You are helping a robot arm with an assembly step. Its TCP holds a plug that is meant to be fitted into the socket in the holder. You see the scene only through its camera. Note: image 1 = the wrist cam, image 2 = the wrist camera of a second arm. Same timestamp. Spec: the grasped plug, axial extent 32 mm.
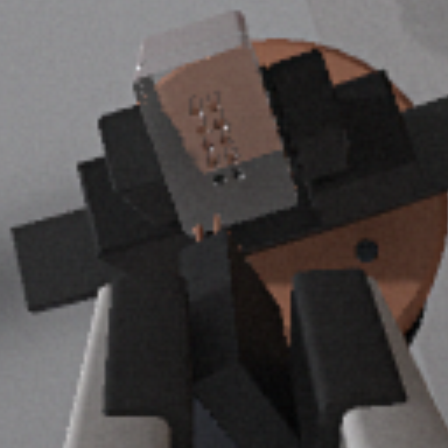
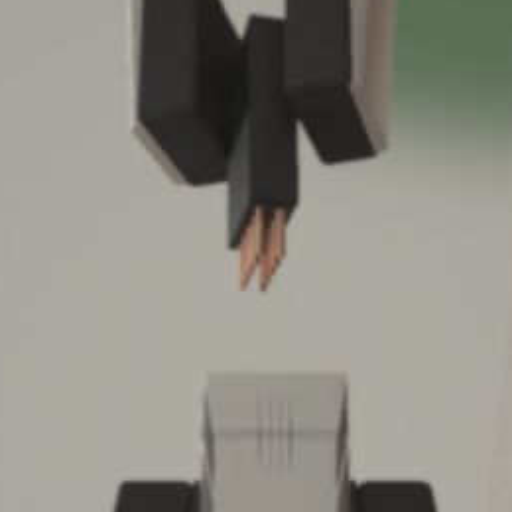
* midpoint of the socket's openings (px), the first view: [216, 144]
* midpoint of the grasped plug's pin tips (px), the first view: [228, 252]
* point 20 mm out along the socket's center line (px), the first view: [220, 201]
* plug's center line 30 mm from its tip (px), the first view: [245, 405]
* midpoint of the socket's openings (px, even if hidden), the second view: [275, 412]
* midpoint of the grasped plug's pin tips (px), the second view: [261, 273]
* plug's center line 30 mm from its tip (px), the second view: [261, 61]
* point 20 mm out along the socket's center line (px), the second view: [275, 273]
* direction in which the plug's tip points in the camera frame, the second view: [0.00, 0.97, -0.26]
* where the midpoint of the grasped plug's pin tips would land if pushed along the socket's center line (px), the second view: [260, 382]
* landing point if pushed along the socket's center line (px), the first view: [225, 207]
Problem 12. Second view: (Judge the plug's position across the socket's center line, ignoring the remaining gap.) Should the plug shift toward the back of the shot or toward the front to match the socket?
Toward the back
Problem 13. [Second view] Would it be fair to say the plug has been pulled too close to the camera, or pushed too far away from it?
pulled
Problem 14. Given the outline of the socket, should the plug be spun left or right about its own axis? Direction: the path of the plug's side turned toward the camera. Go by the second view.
left
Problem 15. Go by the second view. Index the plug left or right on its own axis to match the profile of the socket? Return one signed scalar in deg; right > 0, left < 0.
-13.2
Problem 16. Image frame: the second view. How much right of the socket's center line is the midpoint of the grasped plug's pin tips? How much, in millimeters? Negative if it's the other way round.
-1.8
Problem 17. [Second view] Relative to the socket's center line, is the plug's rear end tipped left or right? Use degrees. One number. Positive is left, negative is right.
0.3
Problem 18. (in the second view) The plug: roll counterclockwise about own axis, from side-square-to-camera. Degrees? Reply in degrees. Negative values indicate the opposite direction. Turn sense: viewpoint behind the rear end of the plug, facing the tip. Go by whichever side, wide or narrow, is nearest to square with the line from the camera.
12.4
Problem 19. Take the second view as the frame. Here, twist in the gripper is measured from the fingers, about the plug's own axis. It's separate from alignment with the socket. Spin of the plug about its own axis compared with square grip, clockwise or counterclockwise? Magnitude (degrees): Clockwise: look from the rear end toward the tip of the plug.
counterclockwise, 30.6 degrees
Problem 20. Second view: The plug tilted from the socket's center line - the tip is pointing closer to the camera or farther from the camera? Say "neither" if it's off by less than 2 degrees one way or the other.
farther
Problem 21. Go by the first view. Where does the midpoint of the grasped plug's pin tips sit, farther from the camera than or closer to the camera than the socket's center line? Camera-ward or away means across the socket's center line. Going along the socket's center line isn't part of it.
farther
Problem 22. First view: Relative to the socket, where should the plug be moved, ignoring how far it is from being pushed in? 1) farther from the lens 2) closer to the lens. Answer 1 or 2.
2
